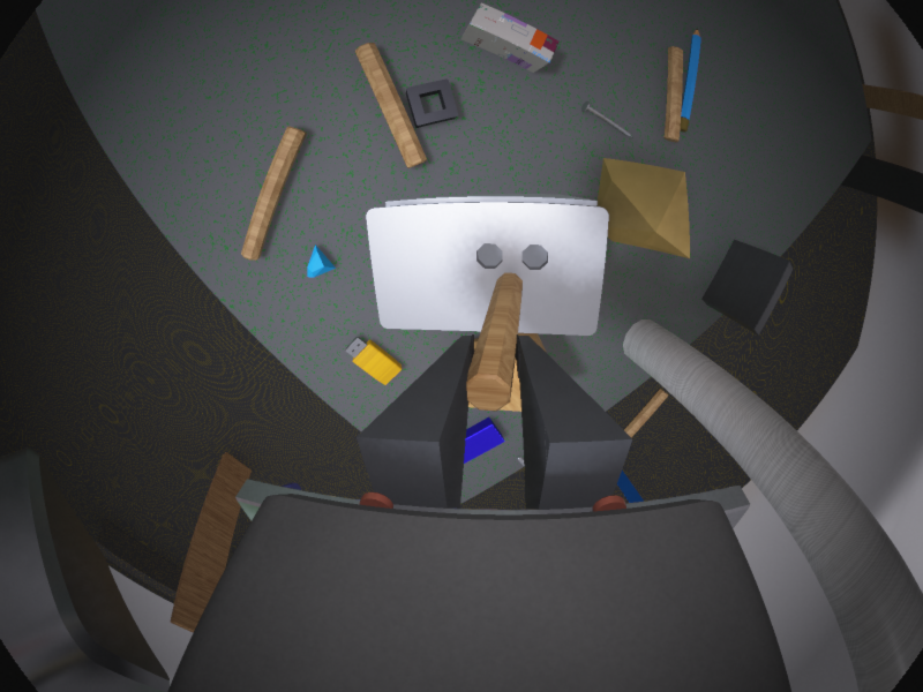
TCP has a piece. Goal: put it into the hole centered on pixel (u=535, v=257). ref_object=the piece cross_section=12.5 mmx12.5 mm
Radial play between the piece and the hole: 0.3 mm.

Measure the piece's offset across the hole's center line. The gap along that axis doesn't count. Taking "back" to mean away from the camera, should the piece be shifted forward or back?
forward

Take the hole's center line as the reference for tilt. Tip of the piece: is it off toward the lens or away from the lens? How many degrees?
Toward the lens, 2°

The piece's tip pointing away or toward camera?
toward

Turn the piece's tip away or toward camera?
away

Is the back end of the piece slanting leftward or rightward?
It slants leftward.

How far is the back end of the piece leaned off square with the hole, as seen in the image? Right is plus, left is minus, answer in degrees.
-2°

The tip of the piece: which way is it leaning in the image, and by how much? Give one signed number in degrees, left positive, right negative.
-2°

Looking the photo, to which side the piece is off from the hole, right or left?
Left

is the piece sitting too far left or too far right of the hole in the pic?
too far left
